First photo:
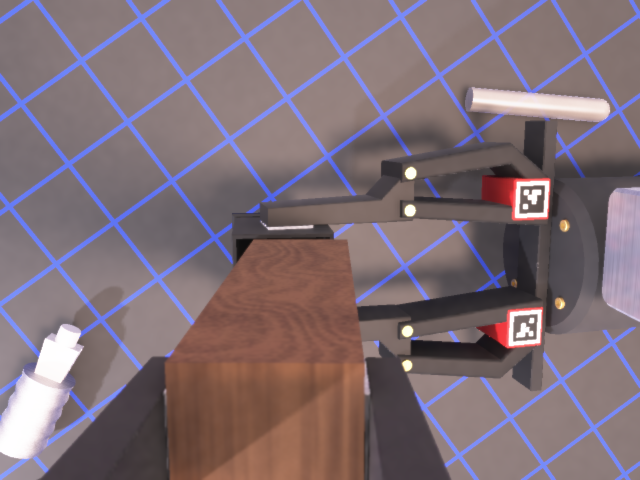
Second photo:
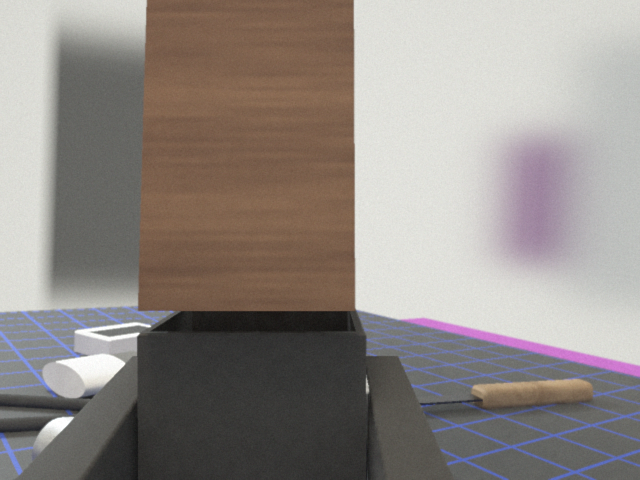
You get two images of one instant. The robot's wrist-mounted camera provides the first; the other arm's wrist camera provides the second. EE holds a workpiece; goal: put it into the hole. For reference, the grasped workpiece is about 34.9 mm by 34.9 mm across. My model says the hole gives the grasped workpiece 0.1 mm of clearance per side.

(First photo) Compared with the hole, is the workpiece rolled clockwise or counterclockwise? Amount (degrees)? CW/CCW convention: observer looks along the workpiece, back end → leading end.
0.0°
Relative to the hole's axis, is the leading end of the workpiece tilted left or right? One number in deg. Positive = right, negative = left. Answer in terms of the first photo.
6.9
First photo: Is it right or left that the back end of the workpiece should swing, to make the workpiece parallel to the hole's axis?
right
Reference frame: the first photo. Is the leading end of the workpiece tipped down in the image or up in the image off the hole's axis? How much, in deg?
0.0°
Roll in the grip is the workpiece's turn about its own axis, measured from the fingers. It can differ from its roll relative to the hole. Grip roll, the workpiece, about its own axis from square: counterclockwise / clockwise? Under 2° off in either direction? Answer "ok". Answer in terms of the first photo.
ok
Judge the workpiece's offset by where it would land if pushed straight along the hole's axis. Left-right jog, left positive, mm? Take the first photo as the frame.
6.2 mm
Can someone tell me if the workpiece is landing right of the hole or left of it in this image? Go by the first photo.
It's landing right of it.
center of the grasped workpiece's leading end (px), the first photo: (300, 285)
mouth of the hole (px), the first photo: (283, 283)
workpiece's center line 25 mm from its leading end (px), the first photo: (297, 303)
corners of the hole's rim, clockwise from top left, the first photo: (236, 238), (330, 236), (330, 326), (238, 329)
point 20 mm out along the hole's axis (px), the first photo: (286, 297)
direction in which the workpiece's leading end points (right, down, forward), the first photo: [0.02, -0.17, 0.99]
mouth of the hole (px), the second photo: (262, 315)
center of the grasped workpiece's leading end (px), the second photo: (257, 308)
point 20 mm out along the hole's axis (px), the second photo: (262, 214)
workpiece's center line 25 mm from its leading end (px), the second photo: (259, 177)
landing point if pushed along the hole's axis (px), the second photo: (257, 320)
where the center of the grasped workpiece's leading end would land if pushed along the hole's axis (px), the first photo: (300, 283)
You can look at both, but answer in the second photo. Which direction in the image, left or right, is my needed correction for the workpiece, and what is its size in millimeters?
Right, 0.9 mm
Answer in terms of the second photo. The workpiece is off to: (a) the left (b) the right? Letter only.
a
